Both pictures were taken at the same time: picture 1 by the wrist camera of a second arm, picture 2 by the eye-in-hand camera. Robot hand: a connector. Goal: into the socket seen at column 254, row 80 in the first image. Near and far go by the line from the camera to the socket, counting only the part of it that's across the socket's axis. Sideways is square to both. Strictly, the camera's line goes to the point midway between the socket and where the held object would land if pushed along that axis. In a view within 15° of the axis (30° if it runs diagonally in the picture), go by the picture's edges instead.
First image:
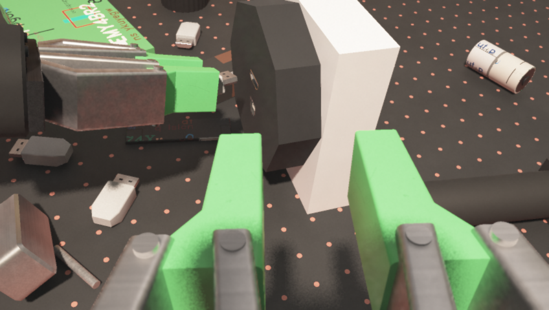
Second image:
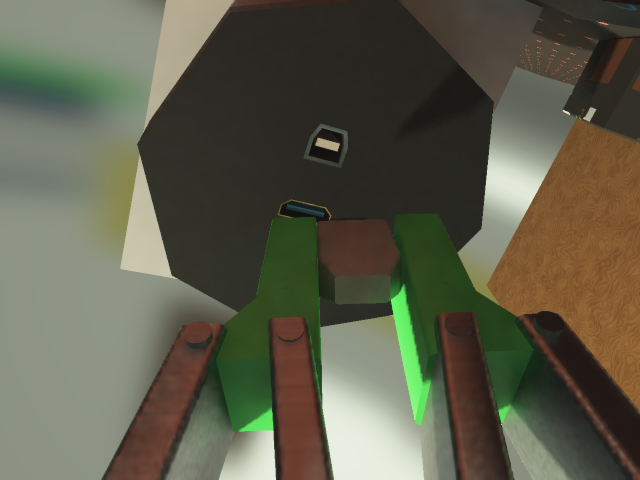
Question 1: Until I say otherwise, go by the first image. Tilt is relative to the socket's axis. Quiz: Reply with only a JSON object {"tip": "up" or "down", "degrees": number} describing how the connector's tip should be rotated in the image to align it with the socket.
{"tip": "down", "degrees": 8}
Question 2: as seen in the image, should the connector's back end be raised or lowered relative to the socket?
it should be raised.
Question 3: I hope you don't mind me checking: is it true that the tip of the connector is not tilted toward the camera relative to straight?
Yes
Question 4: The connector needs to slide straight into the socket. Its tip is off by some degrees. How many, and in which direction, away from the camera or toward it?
6 degrees, away from the camera.
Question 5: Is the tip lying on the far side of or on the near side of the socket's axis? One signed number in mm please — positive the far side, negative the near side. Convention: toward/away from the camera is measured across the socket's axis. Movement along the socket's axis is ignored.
9.6
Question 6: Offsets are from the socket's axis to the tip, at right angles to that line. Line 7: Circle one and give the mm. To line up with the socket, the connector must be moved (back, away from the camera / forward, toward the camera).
Forward, toward the camera, 9.6 mm
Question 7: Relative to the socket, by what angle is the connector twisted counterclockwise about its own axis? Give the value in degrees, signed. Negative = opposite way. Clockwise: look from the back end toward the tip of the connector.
19
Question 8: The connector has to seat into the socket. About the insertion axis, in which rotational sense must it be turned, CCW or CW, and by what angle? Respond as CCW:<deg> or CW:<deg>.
CW:19
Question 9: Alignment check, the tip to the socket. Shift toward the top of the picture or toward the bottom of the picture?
down
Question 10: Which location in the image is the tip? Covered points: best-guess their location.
(233, 77)
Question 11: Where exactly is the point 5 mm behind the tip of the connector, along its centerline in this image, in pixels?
(225, 79)
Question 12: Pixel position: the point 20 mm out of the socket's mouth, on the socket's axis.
(219, 85)
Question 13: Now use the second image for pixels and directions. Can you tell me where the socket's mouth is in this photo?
(305, 212)
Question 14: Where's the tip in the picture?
(348, 225)
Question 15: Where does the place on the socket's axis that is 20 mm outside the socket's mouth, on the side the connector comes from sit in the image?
(317, 245)
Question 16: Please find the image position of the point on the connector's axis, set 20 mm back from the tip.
(355, 256)
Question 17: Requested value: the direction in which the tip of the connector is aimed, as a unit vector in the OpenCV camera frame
[-0.02, -0.39, 0.92]
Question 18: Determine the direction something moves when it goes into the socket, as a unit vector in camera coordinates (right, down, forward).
[-0.17, -0.47, 0.87]
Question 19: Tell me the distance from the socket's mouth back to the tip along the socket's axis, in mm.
9.7 mm
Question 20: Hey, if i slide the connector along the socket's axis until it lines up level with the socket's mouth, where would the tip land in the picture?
(341, 210)
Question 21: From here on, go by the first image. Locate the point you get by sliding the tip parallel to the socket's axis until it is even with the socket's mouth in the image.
(249, 75)
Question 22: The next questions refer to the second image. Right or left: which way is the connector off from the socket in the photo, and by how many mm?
Right, 9.4 mm
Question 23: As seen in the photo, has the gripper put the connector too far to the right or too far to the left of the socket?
It has put it too far to the right.
